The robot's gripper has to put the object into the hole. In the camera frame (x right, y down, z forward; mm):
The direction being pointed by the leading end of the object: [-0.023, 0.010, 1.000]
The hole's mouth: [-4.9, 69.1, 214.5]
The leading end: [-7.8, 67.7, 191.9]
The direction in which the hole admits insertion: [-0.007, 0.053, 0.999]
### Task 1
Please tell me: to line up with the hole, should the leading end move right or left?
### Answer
right

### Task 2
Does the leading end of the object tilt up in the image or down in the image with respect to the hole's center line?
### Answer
up

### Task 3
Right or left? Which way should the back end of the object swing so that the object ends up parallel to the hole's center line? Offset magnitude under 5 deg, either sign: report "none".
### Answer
none

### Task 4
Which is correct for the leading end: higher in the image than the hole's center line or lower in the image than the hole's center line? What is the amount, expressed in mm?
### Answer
higher, 0.3 mm
